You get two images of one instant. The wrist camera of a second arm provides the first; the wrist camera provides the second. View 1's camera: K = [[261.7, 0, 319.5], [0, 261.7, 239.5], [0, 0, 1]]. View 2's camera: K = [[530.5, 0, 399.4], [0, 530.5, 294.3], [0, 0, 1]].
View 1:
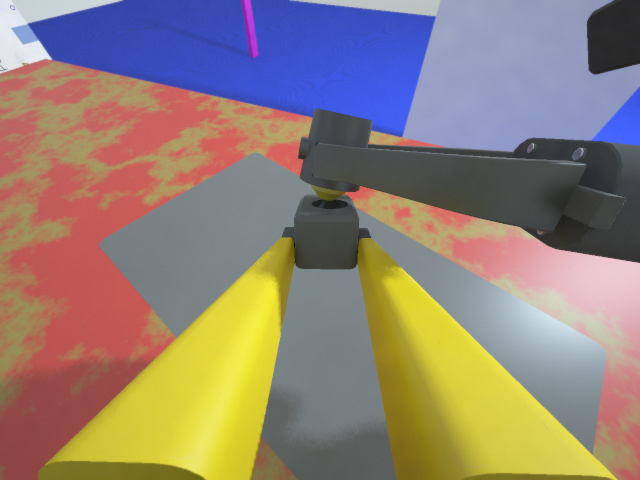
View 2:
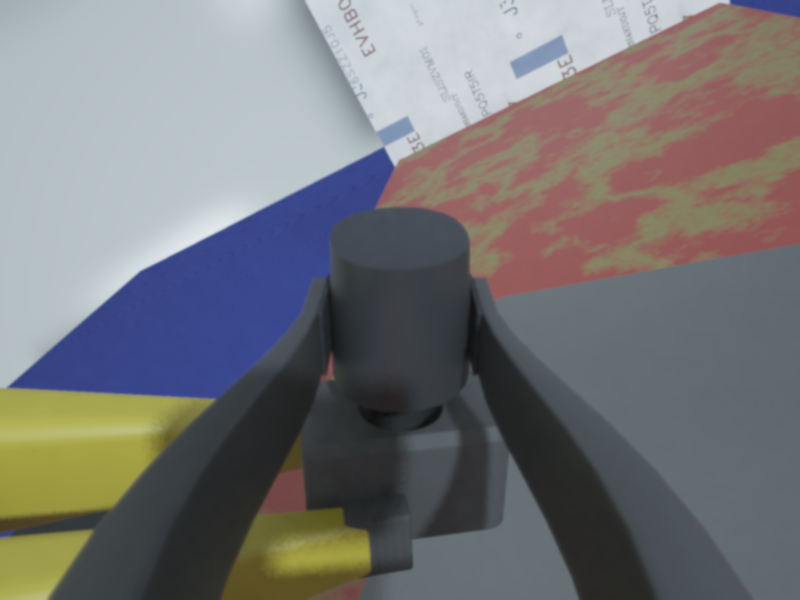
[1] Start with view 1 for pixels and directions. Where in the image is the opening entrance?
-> [329, 203]
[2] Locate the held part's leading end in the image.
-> [326, 198]
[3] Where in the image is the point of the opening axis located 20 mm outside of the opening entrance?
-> [330, 166]
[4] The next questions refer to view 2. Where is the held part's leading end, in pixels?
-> [400, 390]
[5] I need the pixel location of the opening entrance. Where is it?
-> [400, 406]
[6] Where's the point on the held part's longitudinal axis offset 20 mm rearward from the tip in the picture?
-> [399, 324]
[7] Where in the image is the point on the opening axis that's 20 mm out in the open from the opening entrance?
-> [400, 332]
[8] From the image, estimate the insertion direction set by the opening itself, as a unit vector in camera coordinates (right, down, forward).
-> [0.00, 0.93, 0.36]
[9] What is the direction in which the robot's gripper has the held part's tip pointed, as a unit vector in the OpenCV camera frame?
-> [0.01, 0.85, 0.53]
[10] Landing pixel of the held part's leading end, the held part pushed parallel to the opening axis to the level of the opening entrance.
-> [400, 401]
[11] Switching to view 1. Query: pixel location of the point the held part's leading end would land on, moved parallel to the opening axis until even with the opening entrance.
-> [326, 203]
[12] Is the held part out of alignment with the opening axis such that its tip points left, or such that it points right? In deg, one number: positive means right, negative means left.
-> -11
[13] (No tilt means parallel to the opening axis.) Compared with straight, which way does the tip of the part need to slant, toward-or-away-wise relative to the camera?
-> Toward the camera
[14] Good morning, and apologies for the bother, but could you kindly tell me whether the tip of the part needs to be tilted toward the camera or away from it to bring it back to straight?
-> Toward
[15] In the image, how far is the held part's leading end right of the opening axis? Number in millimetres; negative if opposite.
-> -2.0
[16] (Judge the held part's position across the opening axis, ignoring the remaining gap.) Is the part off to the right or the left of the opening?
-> It's off to the left.
